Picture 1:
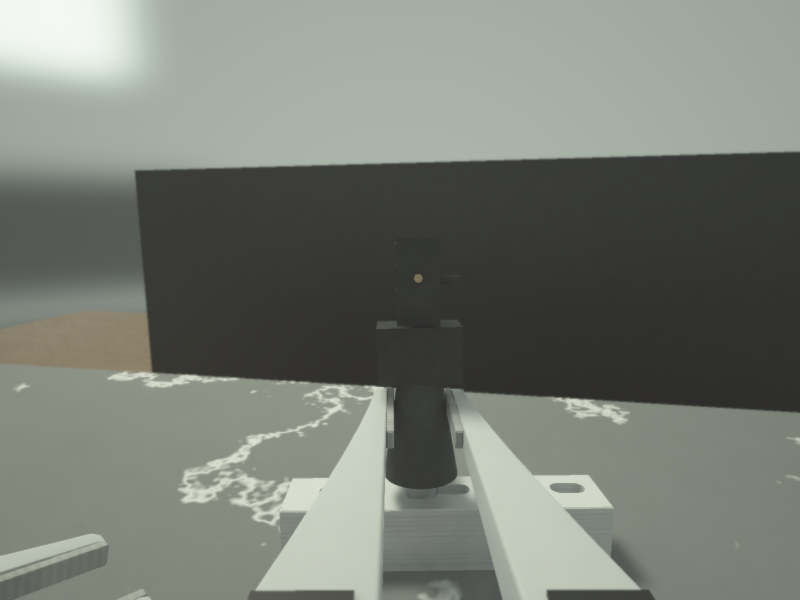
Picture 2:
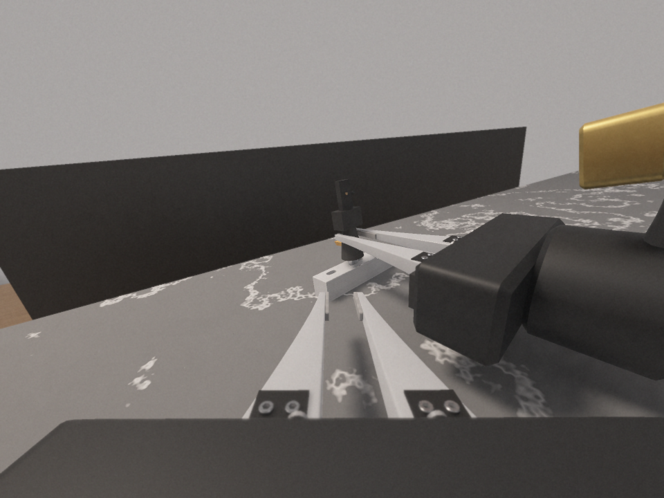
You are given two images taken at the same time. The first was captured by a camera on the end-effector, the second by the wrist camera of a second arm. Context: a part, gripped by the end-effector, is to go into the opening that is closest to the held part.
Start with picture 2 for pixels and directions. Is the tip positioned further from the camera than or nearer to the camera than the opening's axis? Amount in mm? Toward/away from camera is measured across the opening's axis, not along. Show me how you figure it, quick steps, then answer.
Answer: Picture 2: tip at [353, 263], opening at [358, 259]
Picture 1: tip at [421, 494], opening at [452, 489]
Let g be the gap along the axis, d the offset away from picture 2's camera, and s the offset to the right in picture 2
s ≈ -5.8 mm
In picture 2 it looks -3.8 mm out along the axis: 0.93 g + 0.38 d = -3.8
In picture 1 it looks -11.2 mm across the axis (right is positive): 0.61 d + 0.79 s = -11.2
Solving: g = 0.3 mm, d = -10.8 mm
=> 10.8 mm nearer

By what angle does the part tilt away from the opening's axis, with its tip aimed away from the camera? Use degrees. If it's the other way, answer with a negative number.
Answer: -1

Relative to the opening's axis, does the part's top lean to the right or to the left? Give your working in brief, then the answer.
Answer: Tip at [353, 263]
50 mm back along its center line: [347, 220]
If it were straight, that would be at [349, 220]
The difference has a component of 1.8 px to the left
At about 0.93 px/mm, that's 1.8 / 0.93 = 1.9 mm
Its top leans asin(1.9 / 50) = 2° that way, so its tip points to the right
=> left
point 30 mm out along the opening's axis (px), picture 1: [453, 411]
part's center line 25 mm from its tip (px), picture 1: [420, 427]
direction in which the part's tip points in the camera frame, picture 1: [0.02, 0.99, 0.12]
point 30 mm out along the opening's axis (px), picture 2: [356, 235]
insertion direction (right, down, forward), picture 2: [0.12, 0.94, 0.33]
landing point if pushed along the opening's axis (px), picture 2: [353, 263]
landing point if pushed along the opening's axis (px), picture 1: [421, 494]

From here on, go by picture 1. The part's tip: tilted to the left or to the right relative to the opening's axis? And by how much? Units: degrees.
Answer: 1° right

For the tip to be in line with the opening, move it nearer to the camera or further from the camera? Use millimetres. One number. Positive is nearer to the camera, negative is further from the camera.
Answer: -4.7

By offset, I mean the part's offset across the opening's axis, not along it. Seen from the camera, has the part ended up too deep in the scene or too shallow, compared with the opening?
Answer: Too shallow
